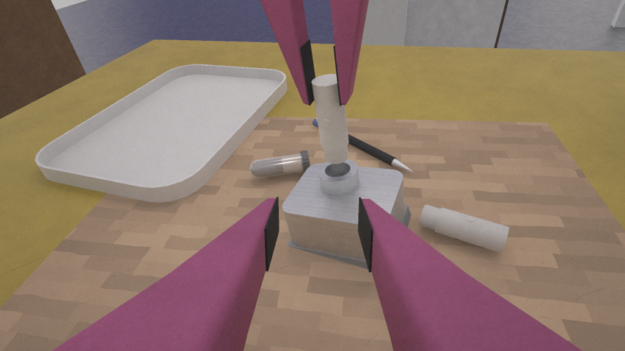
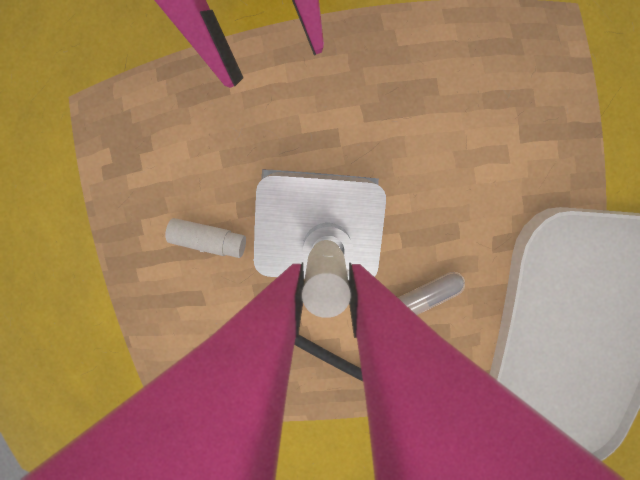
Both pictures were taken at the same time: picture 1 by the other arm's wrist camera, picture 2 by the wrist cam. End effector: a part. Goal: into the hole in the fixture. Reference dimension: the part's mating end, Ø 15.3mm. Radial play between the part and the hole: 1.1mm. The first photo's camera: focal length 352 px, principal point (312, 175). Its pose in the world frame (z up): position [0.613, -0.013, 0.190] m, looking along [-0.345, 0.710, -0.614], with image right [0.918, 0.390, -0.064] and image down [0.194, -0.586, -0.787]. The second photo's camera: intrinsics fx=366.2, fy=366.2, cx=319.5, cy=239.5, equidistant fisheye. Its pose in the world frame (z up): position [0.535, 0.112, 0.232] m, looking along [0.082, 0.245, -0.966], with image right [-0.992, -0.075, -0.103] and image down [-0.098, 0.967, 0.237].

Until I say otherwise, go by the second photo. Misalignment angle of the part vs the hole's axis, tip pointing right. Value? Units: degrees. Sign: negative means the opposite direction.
2
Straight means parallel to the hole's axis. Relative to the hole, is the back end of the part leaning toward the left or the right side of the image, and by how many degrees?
Toward the left side, 2 degrees
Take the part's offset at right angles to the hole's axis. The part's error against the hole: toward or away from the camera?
Toward
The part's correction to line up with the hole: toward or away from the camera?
Away
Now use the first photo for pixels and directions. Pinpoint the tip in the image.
(336, 157)
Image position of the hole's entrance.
(337, 169)
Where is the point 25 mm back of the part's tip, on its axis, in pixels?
(332, 123)
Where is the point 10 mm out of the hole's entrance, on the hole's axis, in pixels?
(335, 157)
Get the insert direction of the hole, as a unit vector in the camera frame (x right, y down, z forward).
[0.18, 0.80, 0.57]
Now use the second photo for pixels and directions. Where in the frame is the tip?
(326, 254)
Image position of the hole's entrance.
(328, 251)
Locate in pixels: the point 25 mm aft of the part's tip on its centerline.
(326, 270)
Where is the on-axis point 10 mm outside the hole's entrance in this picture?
(328, 257)
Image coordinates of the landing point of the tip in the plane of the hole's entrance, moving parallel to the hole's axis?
(325, 248)
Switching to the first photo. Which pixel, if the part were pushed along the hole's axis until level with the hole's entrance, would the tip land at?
(338, 170)
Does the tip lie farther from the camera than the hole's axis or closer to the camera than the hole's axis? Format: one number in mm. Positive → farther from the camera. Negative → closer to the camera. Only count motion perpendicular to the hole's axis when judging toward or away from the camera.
-2
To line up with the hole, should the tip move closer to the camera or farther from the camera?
Farther
